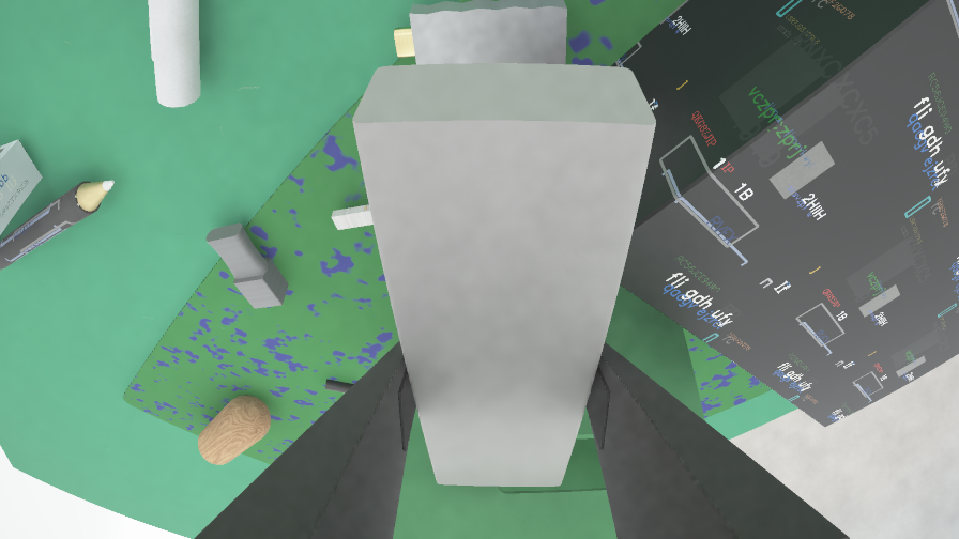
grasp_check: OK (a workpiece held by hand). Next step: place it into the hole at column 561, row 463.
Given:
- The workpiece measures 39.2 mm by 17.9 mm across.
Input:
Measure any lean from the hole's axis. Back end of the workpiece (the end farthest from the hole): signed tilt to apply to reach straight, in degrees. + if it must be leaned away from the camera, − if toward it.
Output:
-2°
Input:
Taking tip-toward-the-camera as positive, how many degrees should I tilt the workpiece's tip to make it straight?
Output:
-2 degrees
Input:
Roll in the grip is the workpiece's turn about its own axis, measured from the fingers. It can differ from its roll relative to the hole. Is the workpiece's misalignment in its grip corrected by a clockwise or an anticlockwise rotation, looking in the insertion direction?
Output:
Anticlockwise
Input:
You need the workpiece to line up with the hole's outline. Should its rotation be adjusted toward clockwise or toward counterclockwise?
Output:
It should be adjusted toward counterclockwise.
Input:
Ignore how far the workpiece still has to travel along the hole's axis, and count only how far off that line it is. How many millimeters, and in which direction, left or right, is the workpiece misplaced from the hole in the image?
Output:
19.7 mm, left
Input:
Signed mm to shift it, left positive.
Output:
-19.7 mm
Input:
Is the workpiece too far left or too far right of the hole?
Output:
left
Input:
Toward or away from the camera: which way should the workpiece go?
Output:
Away from the camera
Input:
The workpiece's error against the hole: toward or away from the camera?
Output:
Toward
